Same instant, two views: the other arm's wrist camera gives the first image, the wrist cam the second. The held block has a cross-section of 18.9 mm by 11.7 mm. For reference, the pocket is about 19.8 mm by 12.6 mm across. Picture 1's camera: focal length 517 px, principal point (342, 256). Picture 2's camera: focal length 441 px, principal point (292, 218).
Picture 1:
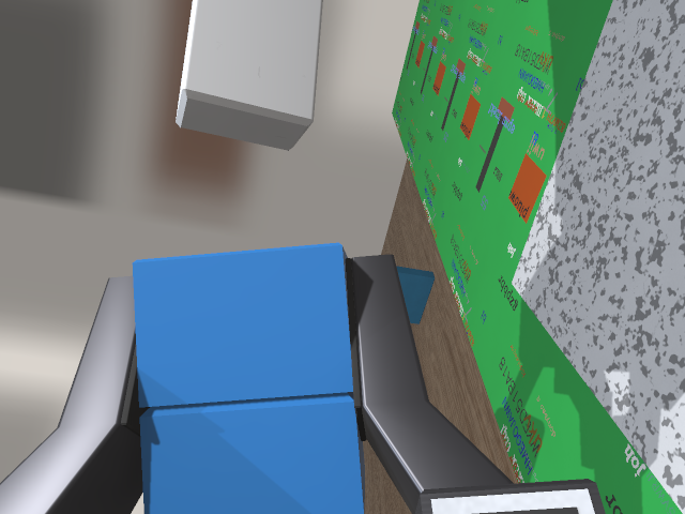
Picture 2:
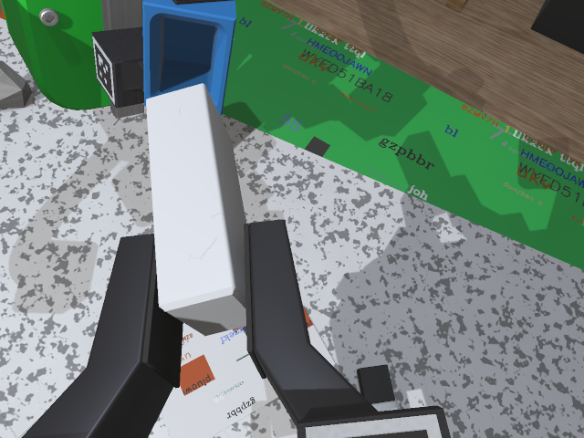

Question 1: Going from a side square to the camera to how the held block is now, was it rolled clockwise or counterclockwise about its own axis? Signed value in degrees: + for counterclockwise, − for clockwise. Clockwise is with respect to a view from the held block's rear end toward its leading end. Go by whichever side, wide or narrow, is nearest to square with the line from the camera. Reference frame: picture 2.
16
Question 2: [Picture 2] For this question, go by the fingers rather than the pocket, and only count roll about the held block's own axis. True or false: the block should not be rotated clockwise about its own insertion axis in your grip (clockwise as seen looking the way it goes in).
False
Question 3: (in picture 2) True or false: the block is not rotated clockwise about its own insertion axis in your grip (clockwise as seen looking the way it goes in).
True
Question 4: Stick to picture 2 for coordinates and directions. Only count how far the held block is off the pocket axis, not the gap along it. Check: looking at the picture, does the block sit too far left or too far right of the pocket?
Too far right
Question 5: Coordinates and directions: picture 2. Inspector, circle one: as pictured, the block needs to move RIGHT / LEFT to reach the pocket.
Left
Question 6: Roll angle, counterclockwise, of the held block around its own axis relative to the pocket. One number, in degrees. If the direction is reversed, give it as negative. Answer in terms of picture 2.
25
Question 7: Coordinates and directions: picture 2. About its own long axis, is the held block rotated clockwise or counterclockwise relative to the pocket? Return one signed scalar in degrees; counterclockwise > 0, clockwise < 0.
25
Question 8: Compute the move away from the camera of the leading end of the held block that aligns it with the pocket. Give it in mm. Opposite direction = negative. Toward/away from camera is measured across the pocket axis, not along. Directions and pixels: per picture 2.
0.6
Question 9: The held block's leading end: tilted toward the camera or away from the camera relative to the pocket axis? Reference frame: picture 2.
Toward
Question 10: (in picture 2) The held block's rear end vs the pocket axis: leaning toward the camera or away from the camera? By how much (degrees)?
Away, 8°
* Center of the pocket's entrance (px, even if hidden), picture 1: (253, 257)
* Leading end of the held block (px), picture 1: (242, 126)
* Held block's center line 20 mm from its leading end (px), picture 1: (255, 10)
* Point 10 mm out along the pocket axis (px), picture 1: (248, 189)
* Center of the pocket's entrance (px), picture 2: (186, 66)
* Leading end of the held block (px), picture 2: (192, 120)
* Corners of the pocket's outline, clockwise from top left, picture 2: (159, 21), (218, 31), (209, 104), (158, 97)
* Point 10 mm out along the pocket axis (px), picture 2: (185, 92)
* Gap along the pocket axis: 20.0 mm
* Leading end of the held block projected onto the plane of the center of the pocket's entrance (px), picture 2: (195, 65)
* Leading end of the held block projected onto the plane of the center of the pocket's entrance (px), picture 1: (251, 258)
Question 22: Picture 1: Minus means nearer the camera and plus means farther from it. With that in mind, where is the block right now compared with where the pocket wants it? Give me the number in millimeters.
+1.9 mm
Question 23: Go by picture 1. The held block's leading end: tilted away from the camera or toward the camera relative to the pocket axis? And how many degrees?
Toward, 6°
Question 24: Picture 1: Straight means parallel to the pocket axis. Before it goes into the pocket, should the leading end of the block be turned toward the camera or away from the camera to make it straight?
away
